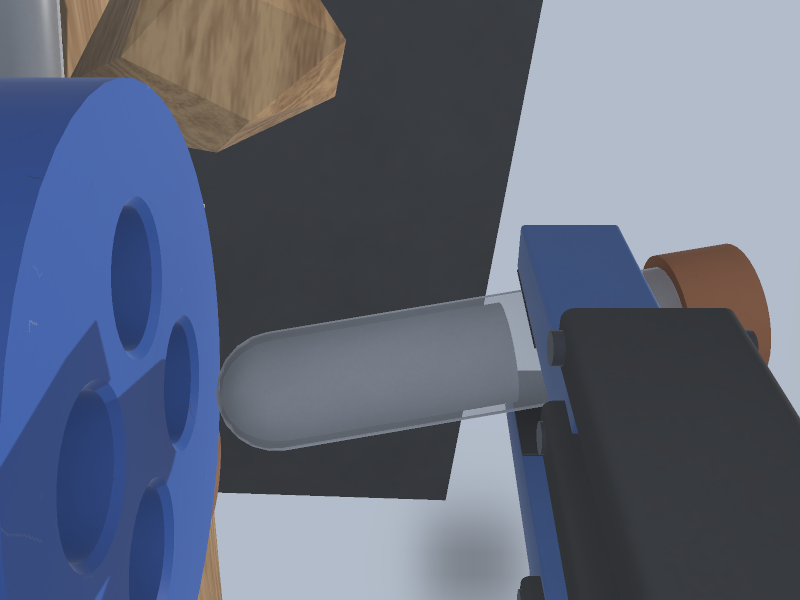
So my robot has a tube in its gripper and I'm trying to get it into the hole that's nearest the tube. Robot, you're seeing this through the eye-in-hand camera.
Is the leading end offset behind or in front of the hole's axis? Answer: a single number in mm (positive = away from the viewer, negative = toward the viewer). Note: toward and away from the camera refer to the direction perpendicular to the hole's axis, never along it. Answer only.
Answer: -4.8

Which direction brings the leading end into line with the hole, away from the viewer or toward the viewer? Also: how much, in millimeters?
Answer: away, 4.8 mm

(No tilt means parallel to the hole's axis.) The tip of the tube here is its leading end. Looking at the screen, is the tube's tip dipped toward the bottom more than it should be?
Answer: Yes

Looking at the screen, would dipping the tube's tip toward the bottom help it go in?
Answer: No
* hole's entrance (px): [183, 382]
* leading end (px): [219, 400]
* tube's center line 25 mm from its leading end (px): [350, 378]
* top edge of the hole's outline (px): [184, 322]
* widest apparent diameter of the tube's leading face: 24 px
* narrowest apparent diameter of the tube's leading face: 5 px
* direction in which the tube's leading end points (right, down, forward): [-0.99, 0.16, -0.03]

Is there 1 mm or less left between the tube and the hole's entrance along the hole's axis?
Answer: no
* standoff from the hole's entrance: 8.1 mm
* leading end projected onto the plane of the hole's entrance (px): [176, 400]
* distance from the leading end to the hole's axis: 5.8 mm
